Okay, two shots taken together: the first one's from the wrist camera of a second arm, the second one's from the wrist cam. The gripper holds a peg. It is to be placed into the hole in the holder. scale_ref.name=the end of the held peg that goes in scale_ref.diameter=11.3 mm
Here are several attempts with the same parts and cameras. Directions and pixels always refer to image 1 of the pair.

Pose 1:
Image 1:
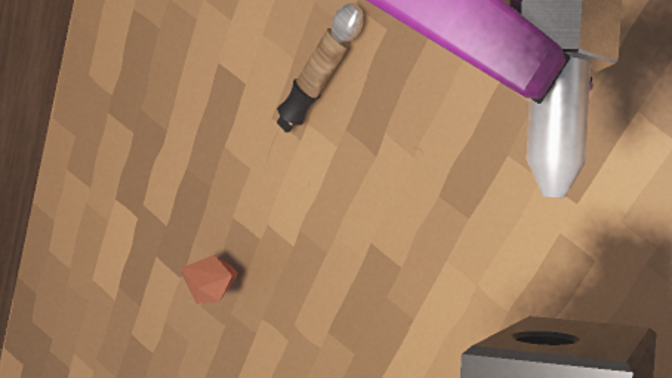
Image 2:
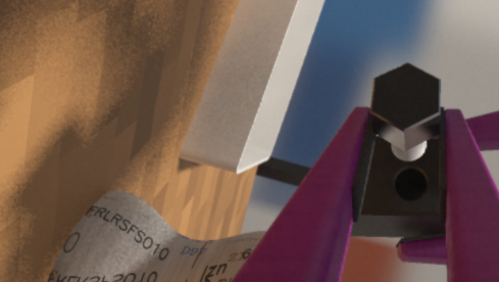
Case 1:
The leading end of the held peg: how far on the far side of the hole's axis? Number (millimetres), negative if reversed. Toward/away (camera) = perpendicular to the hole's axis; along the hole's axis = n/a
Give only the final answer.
0.0

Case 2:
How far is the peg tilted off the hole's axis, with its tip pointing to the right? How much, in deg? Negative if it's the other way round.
0

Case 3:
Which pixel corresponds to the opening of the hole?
(545, 337)

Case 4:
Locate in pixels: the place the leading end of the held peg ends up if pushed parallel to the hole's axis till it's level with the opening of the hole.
(545, 337)

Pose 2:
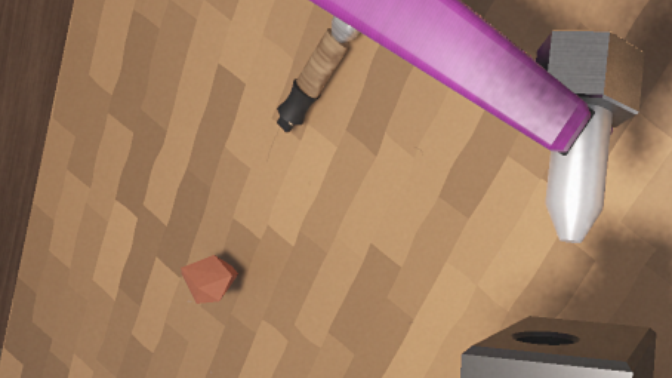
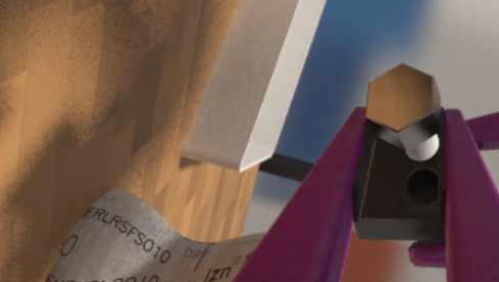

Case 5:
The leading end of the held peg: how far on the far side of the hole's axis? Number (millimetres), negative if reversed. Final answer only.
-1.1

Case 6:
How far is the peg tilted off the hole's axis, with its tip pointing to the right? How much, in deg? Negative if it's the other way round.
-3

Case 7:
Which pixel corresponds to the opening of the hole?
(545, 337)

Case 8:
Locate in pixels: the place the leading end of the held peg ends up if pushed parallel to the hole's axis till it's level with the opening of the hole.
(564, 339)
